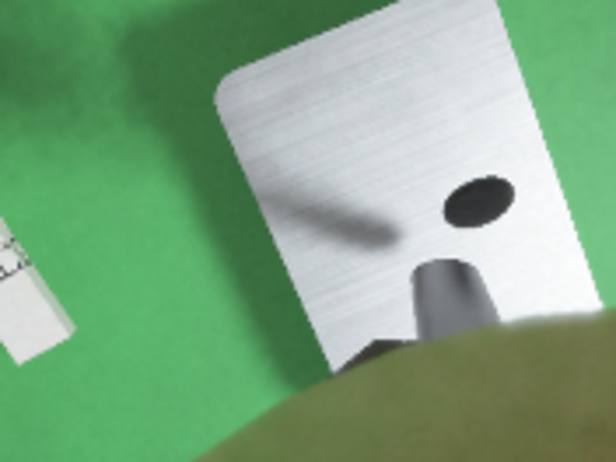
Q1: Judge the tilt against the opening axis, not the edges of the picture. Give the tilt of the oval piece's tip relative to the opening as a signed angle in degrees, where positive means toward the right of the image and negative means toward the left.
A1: +5°
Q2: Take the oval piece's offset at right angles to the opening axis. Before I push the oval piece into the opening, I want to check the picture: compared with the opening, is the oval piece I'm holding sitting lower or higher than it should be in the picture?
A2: lower
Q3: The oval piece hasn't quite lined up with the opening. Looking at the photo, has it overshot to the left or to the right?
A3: It has overshot to the left.
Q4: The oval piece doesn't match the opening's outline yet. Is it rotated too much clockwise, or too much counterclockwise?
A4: It's rotated too much clockwise.
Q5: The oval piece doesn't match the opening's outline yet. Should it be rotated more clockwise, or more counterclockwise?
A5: It should be rotated more counterclockwise.
